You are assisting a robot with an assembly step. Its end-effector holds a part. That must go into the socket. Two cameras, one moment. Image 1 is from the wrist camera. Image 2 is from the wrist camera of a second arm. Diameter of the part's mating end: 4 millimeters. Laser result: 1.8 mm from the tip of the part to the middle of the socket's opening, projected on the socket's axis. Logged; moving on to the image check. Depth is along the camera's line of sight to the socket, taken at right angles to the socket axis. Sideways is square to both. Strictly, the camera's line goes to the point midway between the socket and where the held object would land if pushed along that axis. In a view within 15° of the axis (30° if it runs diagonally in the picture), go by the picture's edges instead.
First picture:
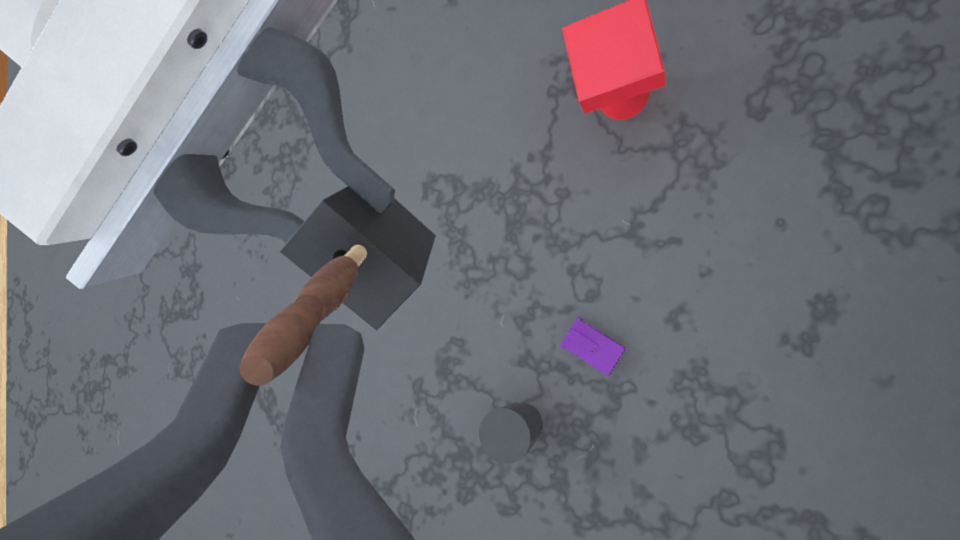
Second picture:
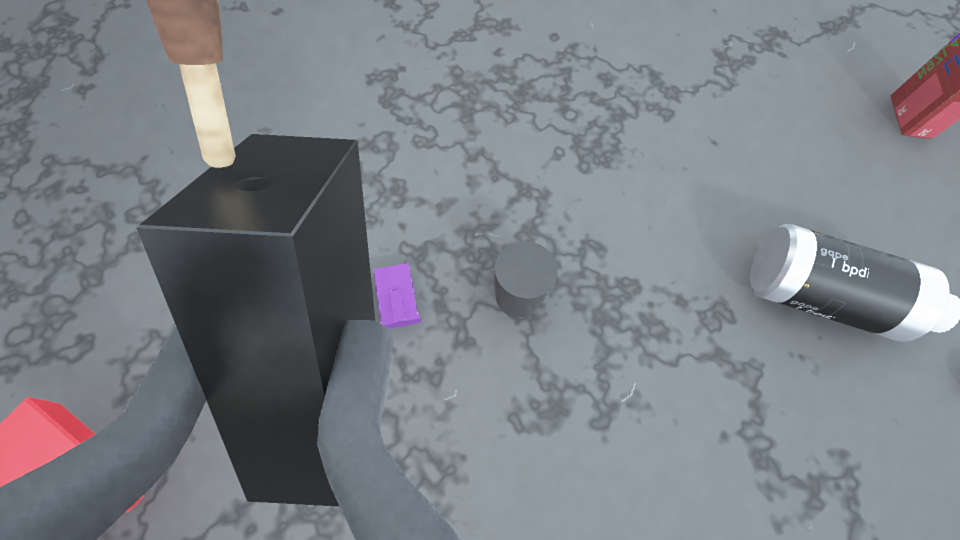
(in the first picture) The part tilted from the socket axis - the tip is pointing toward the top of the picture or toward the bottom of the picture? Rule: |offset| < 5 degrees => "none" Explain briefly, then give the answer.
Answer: Tip at (359, 251)
50 mm back along its center line: (279, 344)
If it were straight, that would be at (288, 336)
The difference has a component of 7.4 px toward the bottom of the picture
At about 6.08 px/mm, that's 7.4 / 6.08 = 1.2 mm
Its tail end leans asin(1.2 / 50) = 1° that way, so its tip points toward the top of the picture
=> none

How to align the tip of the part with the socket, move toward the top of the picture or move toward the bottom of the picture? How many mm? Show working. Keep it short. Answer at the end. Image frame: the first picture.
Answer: Tip at (359, 251), socket at (341, 258)
Gap along the axis ≈ 1.8 mm
Pushed straight in, it lands at (361, 249)
Its miss has a component of 8.4 px toward the top of the picture
Scale that way ≈ 3.85 px/mm
Offset = 8.4 / 3.85 = 2.2 mm
=> Down, 2.2 mm
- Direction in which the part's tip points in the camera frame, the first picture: [0.01, -0.33, 0.94]
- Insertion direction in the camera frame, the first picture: [-0.02, -0.31, 0.95]
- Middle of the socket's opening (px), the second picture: (254, 183)
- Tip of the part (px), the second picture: (220, 162)
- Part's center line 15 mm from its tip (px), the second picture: (192, 42)
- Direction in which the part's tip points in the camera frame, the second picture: [-0.09, 0.81, 0.58]
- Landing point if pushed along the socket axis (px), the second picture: (224, 175)

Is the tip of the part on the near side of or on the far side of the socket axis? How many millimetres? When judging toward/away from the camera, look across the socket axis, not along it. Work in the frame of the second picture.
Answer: Far side, 4.3 mm

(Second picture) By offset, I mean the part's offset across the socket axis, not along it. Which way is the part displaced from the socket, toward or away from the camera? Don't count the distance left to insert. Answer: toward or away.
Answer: away

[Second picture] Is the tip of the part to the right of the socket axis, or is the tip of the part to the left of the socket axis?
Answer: Left
